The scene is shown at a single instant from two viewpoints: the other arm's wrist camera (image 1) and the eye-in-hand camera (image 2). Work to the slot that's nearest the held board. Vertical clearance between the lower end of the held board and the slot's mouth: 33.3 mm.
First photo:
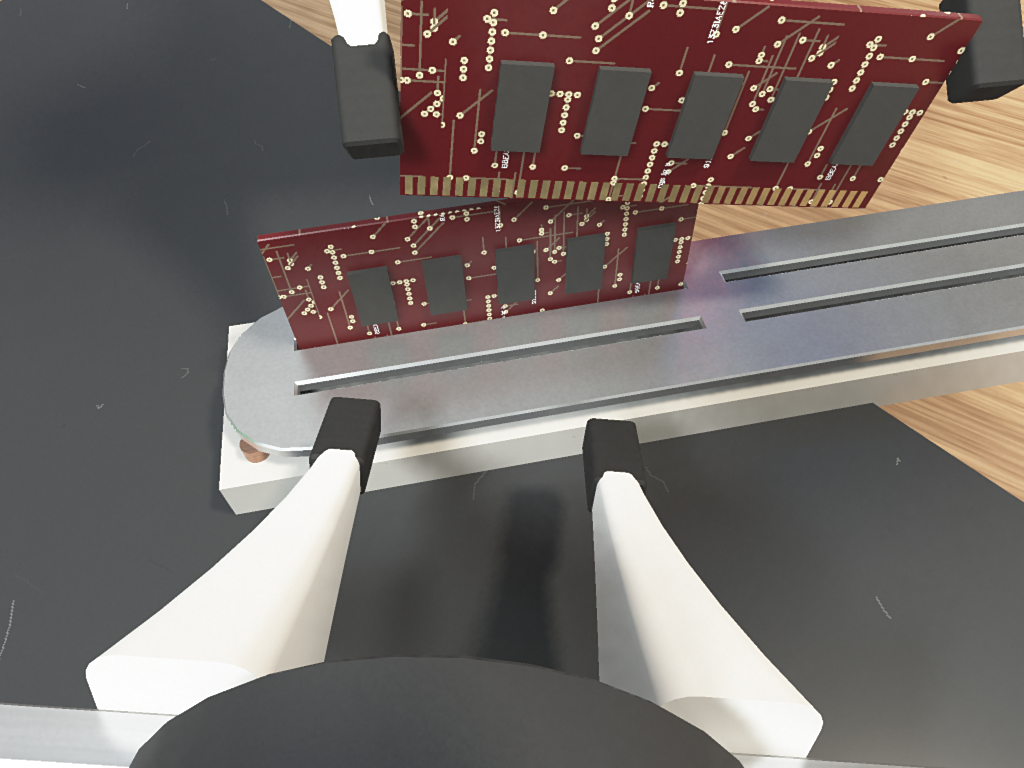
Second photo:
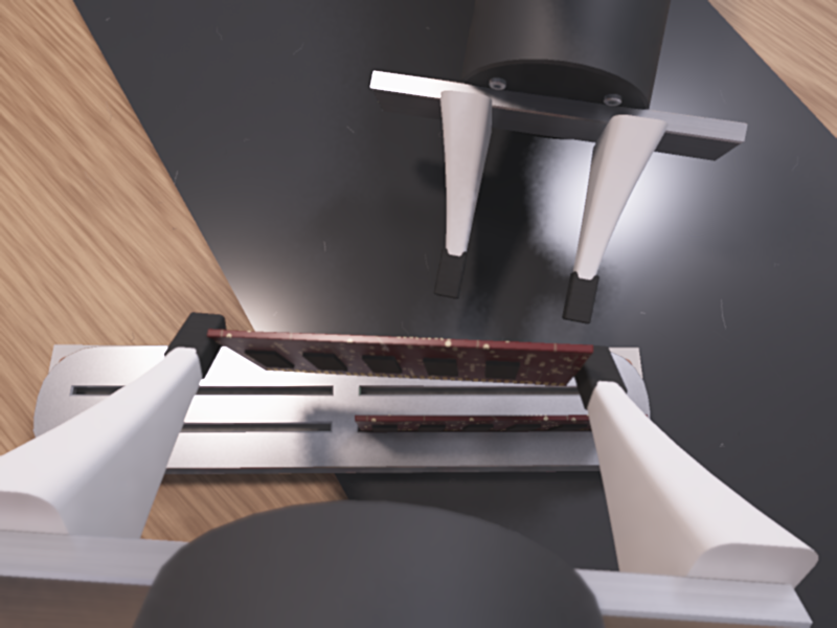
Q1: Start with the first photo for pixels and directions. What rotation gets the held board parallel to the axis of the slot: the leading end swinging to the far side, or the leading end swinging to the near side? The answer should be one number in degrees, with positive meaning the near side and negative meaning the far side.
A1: 0
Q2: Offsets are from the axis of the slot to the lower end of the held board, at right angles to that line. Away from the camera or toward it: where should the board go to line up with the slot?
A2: Toward it
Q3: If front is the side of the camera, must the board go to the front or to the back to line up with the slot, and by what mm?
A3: To the front, 7 mm.
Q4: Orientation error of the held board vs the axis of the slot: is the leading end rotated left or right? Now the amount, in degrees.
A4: Left, 9°
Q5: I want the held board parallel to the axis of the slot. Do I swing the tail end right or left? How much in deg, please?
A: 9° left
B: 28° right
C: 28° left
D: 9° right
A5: A
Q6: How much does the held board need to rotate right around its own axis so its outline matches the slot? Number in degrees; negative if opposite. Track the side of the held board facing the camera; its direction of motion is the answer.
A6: 4
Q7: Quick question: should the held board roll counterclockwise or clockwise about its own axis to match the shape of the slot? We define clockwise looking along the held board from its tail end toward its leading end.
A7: Counterclockwise
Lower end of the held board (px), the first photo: [642, 199]
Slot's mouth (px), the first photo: [503, 354]
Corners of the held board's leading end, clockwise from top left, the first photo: [411, 189], [851, 203], [854, 209], [411, 196]
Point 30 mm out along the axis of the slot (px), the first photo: [495, 240]
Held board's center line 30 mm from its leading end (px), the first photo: [698, 28]
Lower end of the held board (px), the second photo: [411, 375]
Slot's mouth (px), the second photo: [484, 390]
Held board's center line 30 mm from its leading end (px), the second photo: [395, 346]
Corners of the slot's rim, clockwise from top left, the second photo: [363, 387], [602, 387], [602, 394], [363, 394]
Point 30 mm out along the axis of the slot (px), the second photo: [502, 374]
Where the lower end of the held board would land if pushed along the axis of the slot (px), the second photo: [407, 393]
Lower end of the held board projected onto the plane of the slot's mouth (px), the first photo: [626, 330]
